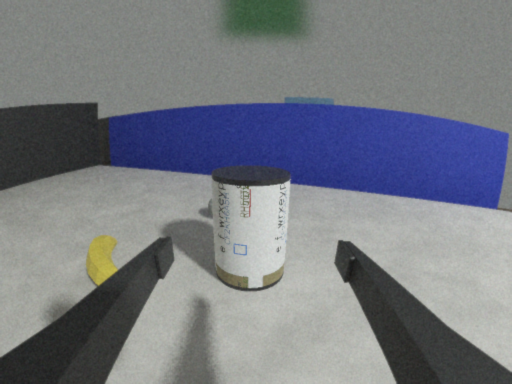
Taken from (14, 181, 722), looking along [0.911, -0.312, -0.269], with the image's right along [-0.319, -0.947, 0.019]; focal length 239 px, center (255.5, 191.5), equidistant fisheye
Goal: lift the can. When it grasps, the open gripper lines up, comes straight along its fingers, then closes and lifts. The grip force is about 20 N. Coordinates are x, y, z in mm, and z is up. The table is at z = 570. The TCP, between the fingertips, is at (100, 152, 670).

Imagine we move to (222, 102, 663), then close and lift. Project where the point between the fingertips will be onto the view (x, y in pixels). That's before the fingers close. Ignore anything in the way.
(264, 188)

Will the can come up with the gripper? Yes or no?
No

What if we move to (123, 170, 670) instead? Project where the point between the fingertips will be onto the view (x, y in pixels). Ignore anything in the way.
(205, 234)

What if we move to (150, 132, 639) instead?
(257, 251)

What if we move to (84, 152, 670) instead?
(267, 271)

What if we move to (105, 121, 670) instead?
(309, 237)

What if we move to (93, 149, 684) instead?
(267, 226)

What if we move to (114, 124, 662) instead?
(295, 244)

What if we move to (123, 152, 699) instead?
(240, 175)

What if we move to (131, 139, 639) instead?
(257, 267)
